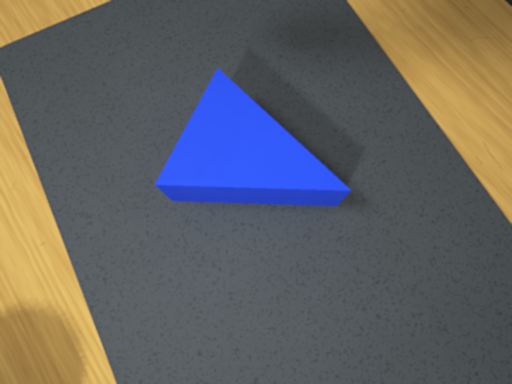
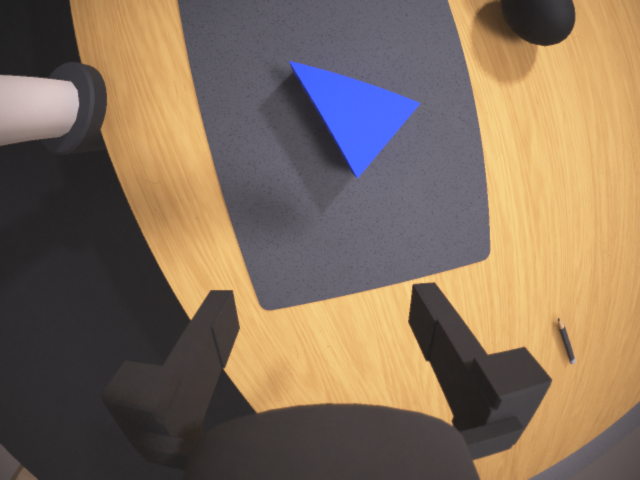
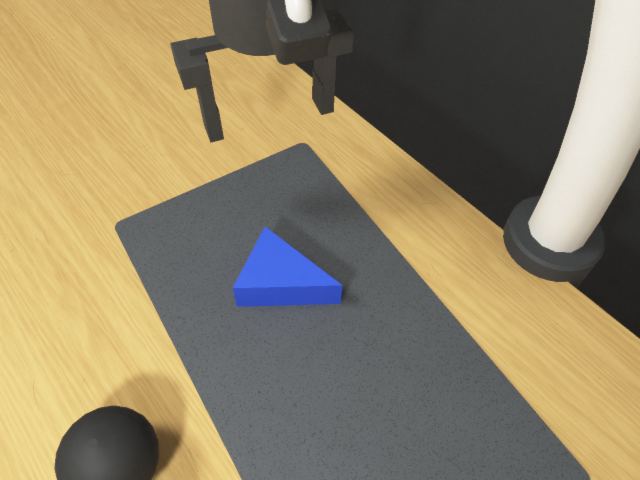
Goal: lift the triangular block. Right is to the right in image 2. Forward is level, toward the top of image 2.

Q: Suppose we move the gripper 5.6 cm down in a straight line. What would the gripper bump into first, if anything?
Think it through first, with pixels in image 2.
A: Path of the gripper's tip: (323, 308) to (321, 263)
Height above the table: 11.1 cm to 5.5 cm
Nothing is in the way.
Answer: Nothing
